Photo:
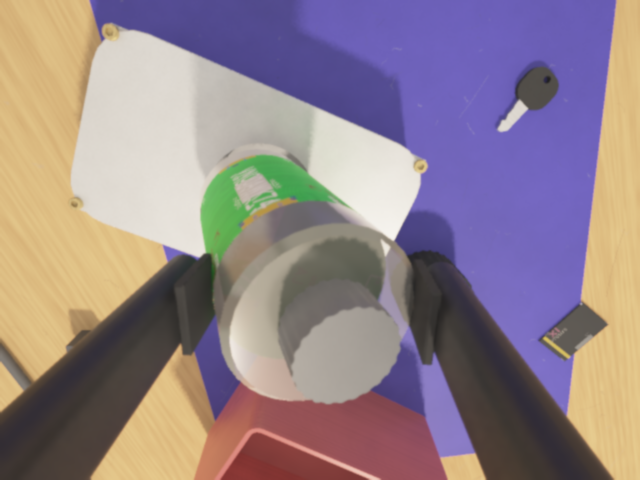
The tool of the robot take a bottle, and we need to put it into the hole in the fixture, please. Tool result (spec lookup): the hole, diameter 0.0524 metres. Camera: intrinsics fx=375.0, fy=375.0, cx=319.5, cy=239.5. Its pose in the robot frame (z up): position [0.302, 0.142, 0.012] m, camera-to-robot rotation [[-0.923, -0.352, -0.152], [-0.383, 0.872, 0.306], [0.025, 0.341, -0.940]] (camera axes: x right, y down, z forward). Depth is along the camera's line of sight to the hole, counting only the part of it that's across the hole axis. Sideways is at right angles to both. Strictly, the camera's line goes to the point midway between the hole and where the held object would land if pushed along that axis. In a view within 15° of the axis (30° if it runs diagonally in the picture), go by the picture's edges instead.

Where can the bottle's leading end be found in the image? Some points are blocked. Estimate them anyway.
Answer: (256, 204)

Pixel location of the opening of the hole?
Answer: (261, 198)

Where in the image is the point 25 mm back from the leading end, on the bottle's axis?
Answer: (268, 224)

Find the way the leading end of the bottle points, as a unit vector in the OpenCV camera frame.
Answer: [-0.33, -0.39, 0.86]

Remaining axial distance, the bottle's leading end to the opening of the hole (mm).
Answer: 14.9 mm

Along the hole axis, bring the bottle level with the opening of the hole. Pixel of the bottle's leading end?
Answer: (260, 197)

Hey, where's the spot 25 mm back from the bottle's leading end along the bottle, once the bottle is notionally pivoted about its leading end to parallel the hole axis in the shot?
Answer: (248, 221)

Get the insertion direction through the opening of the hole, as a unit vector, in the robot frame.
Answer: [0.00, 0.00, -1.00]

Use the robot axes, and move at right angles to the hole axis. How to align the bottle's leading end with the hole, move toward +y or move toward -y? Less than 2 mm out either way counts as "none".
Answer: none

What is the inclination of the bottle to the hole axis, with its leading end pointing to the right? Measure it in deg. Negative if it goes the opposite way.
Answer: -17.7

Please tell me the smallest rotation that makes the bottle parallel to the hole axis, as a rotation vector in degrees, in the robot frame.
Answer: [-3, 18, 0]

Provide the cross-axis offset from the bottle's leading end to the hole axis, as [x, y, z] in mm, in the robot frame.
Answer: [-0.4, 0.4, 0.0]

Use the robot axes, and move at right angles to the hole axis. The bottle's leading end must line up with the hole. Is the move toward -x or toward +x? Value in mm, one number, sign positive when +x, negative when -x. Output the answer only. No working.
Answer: -0.4

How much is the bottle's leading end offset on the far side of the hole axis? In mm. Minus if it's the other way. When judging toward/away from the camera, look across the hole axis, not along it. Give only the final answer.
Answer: -0.3
